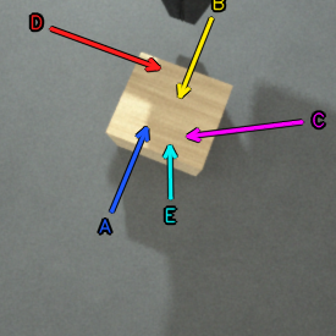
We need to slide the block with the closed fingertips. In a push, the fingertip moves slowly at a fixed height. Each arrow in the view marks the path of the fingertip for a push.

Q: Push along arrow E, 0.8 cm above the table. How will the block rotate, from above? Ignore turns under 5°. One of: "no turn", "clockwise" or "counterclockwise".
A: no turn
